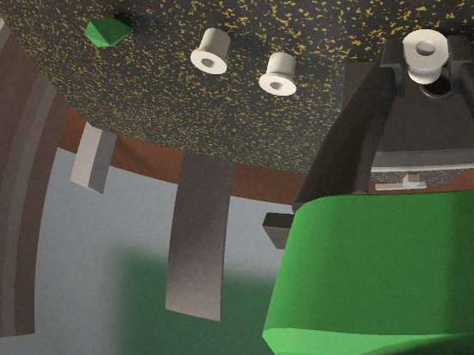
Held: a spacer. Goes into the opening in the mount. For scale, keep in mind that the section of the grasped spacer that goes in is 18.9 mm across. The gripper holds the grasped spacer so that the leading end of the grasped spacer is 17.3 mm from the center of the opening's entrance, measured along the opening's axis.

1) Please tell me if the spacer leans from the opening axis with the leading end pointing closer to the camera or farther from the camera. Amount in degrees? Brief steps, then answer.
If it were straight, the spacer would be seen about 33° from end-on
It's seen about 33° from end-on
Its tail end leans 33 - 33 = 0°
Final answer: 0 degrees

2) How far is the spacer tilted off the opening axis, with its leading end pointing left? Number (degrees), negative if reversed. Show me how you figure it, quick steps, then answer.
Leading end at (424, 69)
20 mm back along its center line: (425, 48)
If it were straight, that would be at (424, 48)
The difference has a component of 0.9 px right
At about 1.93 px/mm, that's 0.9 / 1.93 = 0.5 mm
Its tail end leans asin(0.5 / 20) = 1° that way, so its leading end points left
Final answer: +1

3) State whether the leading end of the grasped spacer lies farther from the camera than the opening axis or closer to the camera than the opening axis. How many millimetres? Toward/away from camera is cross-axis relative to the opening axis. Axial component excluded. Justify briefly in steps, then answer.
Leading end at (424, 69), opening at (438, 81)
Gap along the axis ≈ 17.3 mm
Pushed straight in, it lands at (424, 85)
Its miss has a component of 4.8 px closer to the camera
Scale that way ≈ 1.4 px/mm
Offset = 4.8 / 1.4 = 3.4 mm
Final answer: closer, 3.4 mm
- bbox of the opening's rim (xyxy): [422, 67, 453, 94]
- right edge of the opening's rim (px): (453, 81)
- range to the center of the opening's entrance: 20.8 cm
